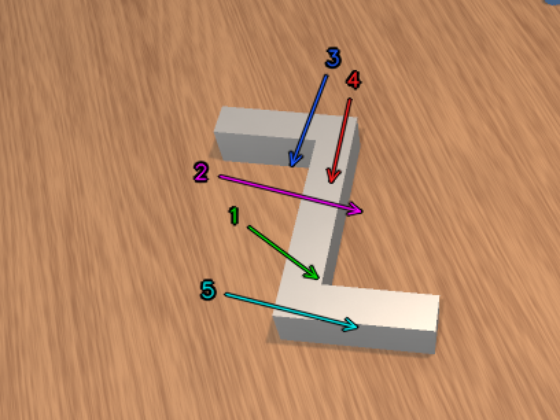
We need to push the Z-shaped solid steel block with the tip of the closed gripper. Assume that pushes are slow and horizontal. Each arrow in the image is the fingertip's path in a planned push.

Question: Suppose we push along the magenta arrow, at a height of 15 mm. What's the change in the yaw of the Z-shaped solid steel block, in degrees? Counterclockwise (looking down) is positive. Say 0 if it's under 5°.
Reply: -13
